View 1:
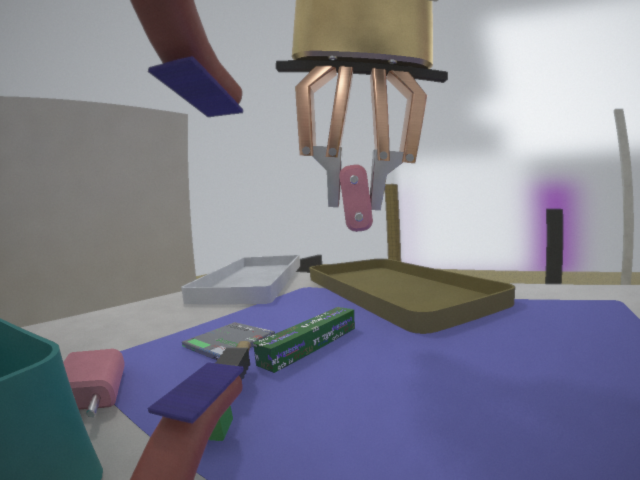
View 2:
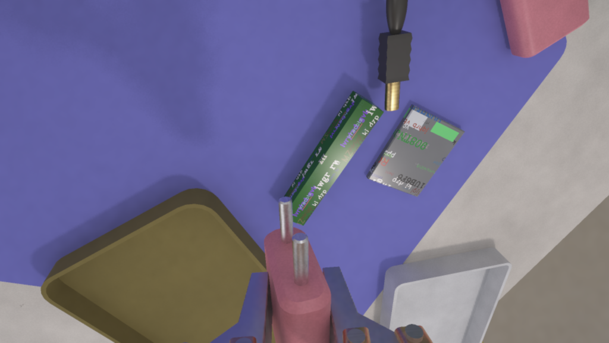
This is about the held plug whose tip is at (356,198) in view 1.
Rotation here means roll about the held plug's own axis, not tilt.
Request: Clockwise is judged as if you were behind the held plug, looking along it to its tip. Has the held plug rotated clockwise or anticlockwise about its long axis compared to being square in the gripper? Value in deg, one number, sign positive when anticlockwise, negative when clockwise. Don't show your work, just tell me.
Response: -11
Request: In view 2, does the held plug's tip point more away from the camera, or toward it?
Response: toward
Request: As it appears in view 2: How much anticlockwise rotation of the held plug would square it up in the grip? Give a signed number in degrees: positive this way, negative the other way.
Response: -11
